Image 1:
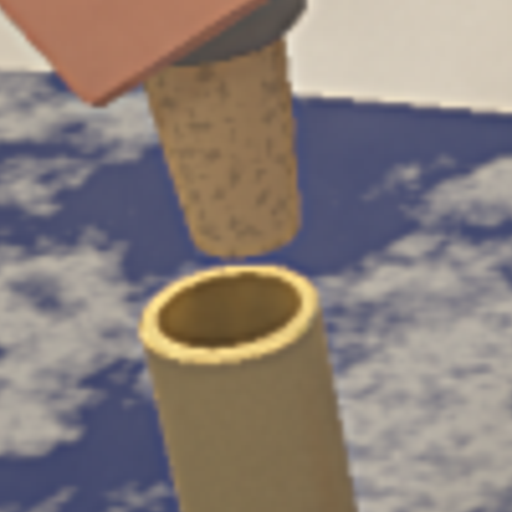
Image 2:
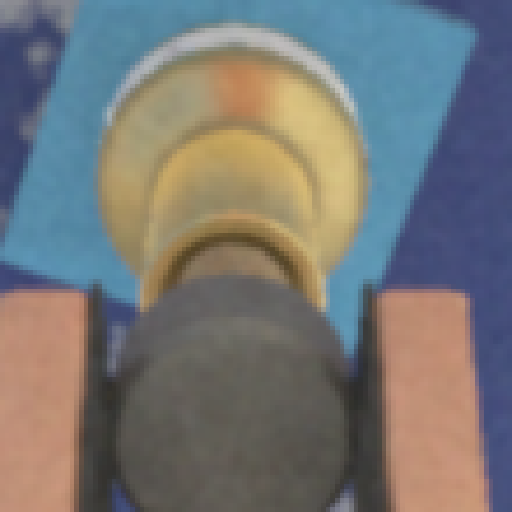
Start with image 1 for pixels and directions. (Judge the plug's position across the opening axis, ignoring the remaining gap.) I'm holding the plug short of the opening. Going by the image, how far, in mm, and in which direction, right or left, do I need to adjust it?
3.2 mm, left
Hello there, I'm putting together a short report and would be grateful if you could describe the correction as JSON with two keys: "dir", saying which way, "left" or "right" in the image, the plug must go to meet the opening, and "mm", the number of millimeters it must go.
{"dir": "left", "mm": 3.2}
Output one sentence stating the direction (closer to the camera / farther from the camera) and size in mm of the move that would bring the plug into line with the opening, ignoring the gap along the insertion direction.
Move it 1.1 mm farther from the camera.
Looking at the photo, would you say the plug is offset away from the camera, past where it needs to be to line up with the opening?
No
